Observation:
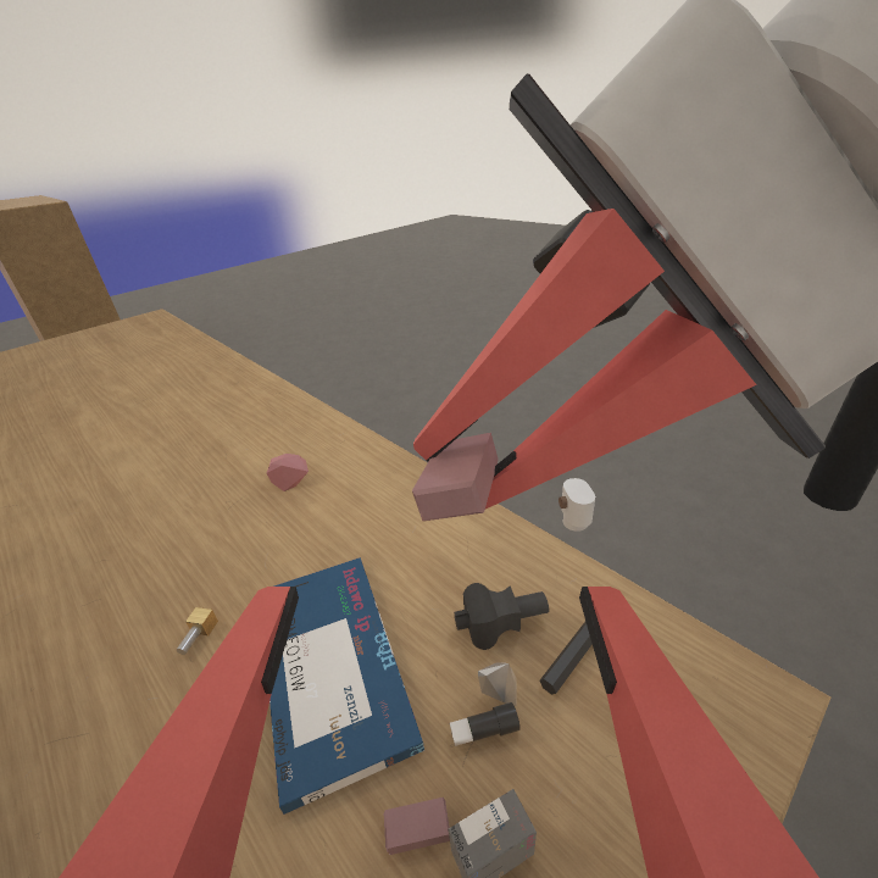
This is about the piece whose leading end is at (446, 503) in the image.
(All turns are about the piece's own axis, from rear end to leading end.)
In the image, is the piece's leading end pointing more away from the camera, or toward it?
toward
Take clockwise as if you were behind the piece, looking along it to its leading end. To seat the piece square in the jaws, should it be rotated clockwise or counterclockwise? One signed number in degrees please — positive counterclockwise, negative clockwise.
-28
